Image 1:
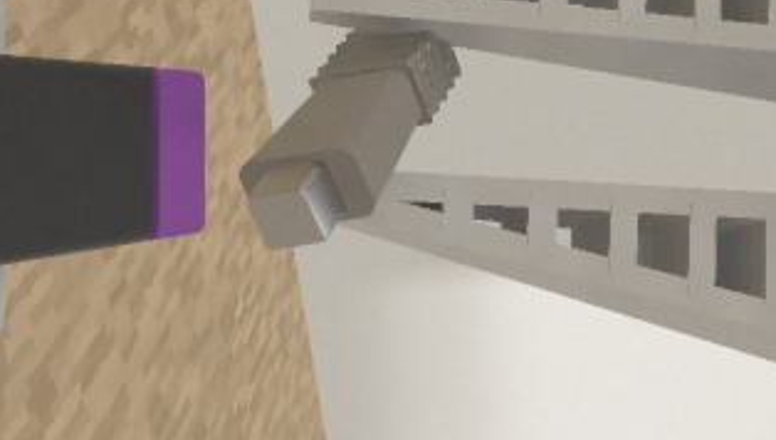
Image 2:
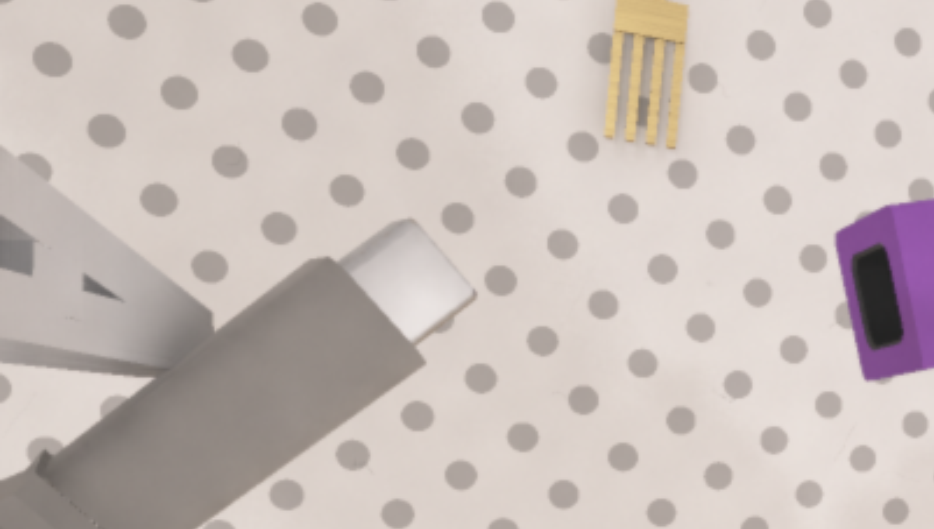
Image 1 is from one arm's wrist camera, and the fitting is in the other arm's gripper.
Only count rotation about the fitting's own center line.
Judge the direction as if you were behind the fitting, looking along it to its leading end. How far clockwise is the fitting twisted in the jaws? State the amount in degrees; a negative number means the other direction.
+10
